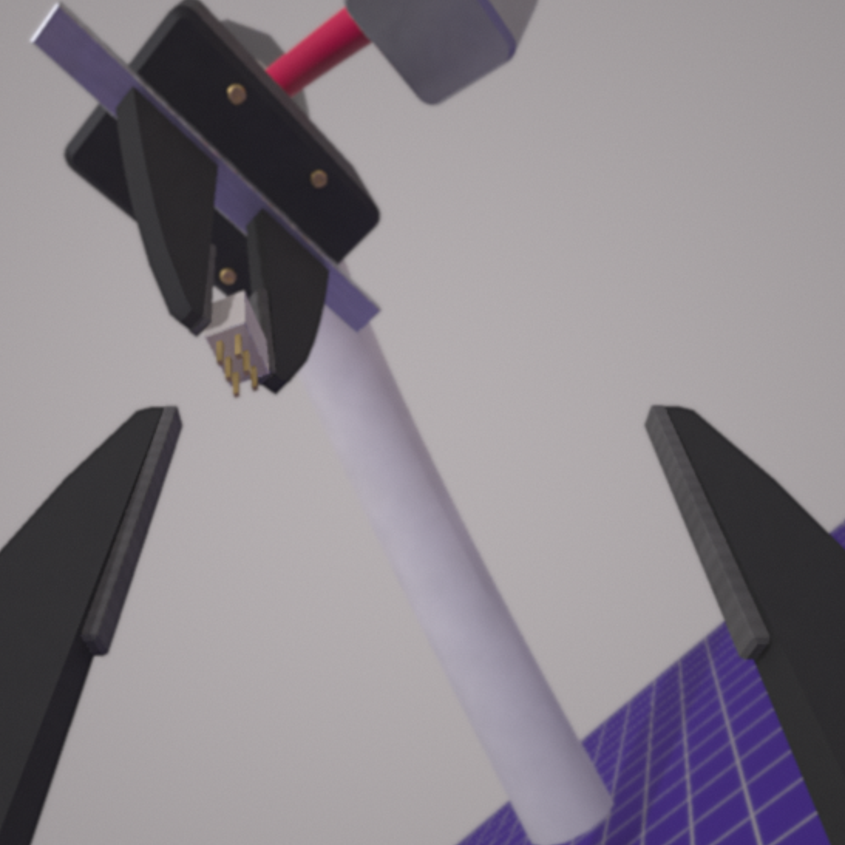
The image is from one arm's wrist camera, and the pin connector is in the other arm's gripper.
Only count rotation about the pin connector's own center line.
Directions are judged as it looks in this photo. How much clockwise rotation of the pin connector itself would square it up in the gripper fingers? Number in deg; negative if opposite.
-26

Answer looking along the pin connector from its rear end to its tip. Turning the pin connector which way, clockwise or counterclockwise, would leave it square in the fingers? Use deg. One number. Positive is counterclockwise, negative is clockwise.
-26

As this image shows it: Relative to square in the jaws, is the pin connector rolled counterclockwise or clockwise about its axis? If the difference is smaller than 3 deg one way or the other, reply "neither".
clockwise

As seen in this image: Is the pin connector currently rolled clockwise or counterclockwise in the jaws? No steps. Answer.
clockwise
